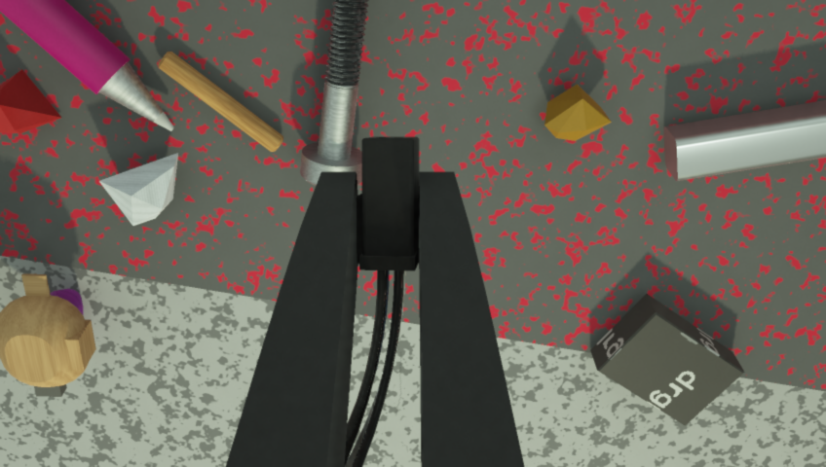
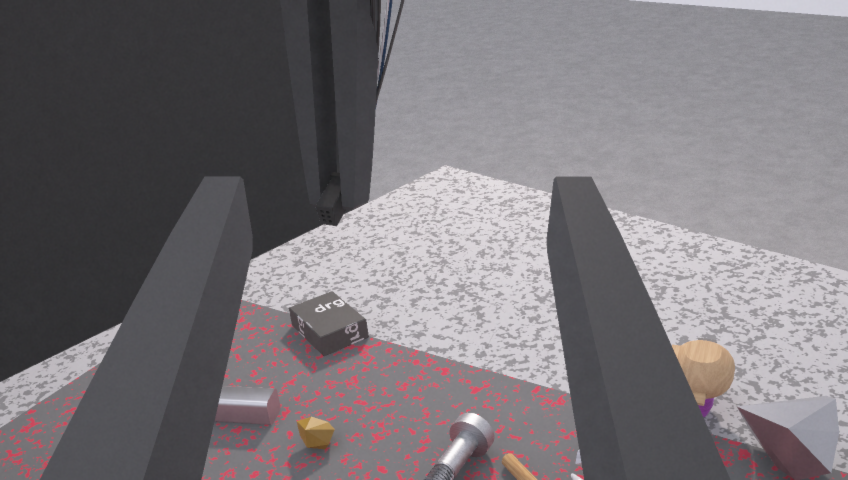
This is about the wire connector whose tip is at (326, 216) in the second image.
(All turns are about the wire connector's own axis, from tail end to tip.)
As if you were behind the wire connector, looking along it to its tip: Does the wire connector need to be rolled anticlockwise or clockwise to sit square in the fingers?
clockwise
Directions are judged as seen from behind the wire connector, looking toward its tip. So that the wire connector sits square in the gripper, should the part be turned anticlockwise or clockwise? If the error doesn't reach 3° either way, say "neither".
clockwise
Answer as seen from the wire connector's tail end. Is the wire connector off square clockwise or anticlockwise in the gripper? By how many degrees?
anticlockwise, 5°
